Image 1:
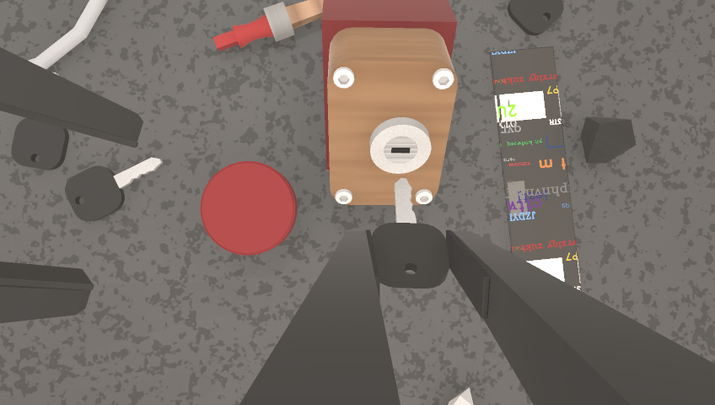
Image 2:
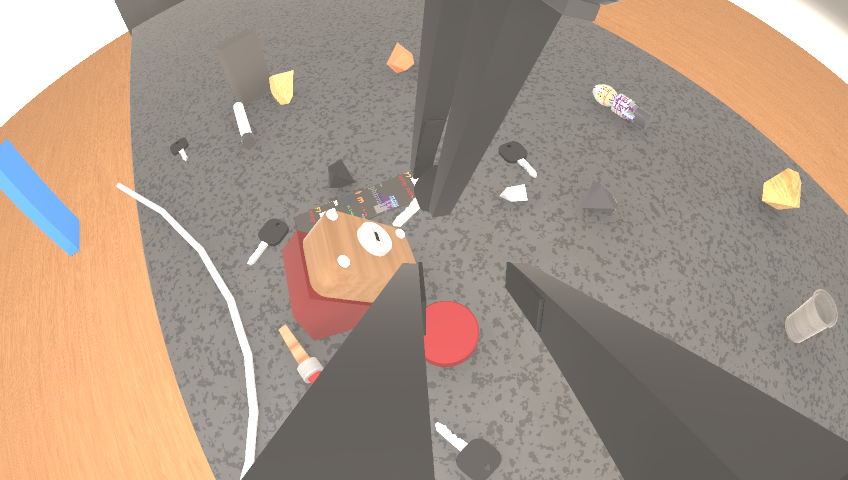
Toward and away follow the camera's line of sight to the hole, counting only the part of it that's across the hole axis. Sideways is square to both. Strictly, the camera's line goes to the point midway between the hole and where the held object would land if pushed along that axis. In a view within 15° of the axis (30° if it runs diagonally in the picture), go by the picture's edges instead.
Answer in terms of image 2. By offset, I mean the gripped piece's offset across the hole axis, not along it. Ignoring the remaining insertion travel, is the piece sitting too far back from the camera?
Yes.

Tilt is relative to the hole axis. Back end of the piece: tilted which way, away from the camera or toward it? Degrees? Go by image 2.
Toward the camera, 1.6°

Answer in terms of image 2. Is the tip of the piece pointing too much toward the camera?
No

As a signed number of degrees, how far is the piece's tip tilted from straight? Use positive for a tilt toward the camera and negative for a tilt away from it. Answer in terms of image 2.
-1.6°

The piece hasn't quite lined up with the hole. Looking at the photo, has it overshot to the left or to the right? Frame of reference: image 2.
It has overshot to the right.

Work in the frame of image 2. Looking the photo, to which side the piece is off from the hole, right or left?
Right

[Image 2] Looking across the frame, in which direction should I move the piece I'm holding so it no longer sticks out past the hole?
To the left.
